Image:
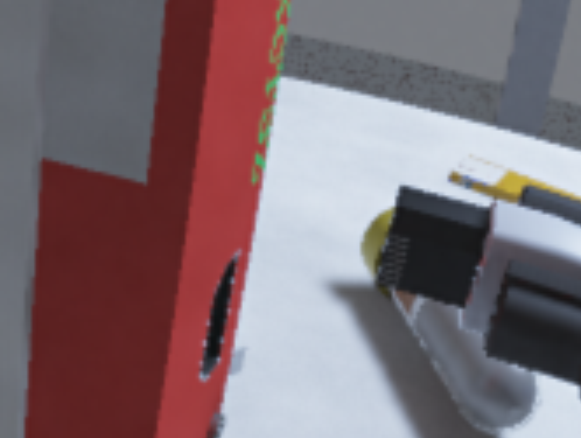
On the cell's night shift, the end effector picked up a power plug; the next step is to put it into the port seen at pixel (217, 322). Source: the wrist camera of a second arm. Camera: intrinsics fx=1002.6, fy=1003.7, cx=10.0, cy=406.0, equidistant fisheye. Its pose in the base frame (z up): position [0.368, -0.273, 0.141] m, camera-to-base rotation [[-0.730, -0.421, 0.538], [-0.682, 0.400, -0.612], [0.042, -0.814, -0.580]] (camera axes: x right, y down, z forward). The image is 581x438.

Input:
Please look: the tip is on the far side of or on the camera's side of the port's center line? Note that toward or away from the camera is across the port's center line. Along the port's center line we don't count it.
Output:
far side
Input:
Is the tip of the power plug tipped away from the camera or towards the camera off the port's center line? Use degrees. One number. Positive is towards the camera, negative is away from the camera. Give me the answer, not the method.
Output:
5
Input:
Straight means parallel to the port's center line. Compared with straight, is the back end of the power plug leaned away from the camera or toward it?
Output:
Away from the camera
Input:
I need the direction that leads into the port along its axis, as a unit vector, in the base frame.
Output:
[0.97, 0.25, 0.00]
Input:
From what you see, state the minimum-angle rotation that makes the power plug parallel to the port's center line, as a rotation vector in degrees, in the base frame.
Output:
[0, 0, -6]
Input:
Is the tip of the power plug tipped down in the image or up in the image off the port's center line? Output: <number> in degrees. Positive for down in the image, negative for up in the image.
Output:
2
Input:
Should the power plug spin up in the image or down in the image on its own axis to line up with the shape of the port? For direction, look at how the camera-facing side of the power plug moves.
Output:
up
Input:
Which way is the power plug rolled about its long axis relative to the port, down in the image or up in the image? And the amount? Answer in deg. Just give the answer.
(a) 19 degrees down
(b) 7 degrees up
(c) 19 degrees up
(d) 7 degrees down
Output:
a
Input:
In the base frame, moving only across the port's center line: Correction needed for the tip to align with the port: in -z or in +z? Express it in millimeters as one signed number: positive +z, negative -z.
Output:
-6.1
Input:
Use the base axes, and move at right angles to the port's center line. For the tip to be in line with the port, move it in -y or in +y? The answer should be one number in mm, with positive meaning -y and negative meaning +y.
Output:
-35.8
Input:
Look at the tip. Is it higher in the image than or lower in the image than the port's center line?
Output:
higher
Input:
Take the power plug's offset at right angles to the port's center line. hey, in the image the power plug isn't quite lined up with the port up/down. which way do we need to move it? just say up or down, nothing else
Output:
down
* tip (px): [386, 240]
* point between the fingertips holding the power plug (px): [504, 264]
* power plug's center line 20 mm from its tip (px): [489, 268]
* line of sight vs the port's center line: 78 degrees
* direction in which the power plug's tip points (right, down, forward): [-0.92, -0.26, 0.29]
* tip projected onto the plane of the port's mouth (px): [283, 210]
